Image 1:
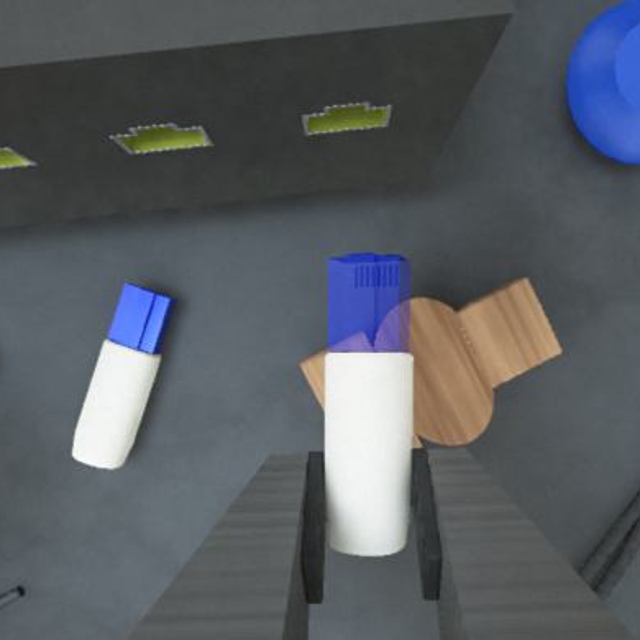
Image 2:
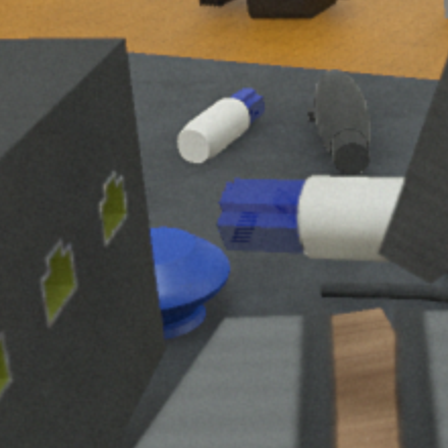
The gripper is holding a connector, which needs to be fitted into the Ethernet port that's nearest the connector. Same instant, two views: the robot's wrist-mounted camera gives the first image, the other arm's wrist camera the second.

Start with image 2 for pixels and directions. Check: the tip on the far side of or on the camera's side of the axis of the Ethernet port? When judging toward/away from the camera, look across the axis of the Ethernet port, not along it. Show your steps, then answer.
Image 2: tip at (229, 214), Ethernet port at (113, 210)
Image 1: tip at (370, 259), Ethernet port at (346, 121)
Let g be the gap along the axis, d the offset away from image 2's camera, and s the offset downward in image 2
s ≈ 0.5 mm
In image 2 it looks 20.5 mm out along the axis: 0.94 g + 0.33 d = 20.5
In image 1 it looks 1.2 mm across the axis (right is positive): 0.88 d - 0.47 s = 1.2
Solving: g = 21.2 mm, d = 1.6 mm
So: Far side
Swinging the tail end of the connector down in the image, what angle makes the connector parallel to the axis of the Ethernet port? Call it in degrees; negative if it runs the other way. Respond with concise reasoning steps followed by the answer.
Tip at (229, 214)
20 mm back along its center line: (336, 217)
If it were straight, that would be at (339, 215)
The difference has a component of 2.5 px down in the image
At about 5.65 px/mm, that's 2.5 / 5.65 = 0.4 mm
Its tail end leans asin(0.4 / 20) = 1° that way, so its tip points up in the image
So: -1
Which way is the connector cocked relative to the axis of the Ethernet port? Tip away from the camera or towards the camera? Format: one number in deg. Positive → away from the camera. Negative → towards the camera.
7
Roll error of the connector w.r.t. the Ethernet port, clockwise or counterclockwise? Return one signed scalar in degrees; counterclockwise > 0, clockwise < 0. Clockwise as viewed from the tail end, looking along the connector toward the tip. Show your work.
Across its tip, its midline runs from (220, 237) to (238, 191)
Matched to the Ethernet port, that would run from (218, 227) to (240, 200)
So it's rolled about 21° counterclockwise
So: 21
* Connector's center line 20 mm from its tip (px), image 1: (369, 384)
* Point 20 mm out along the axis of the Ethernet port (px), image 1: (361, 252)
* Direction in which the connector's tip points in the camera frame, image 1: [0.01, -1.00, -0.06]
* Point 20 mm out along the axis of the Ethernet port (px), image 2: (221, 211)
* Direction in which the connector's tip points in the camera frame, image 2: [-0.97, -0.03, 0.26]
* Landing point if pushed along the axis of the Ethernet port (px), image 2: (116, 212)
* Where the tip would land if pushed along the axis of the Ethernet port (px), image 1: (354, 122)
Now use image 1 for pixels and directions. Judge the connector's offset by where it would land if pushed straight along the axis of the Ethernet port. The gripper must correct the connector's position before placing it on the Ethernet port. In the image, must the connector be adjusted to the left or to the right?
To the left
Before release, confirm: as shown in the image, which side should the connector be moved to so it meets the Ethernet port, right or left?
Left
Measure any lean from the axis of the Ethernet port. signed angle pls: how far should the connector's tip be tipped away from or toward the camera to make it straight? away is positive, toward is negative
-2°
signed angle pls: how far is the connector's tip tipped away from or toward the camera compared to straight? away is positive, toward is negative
+2°
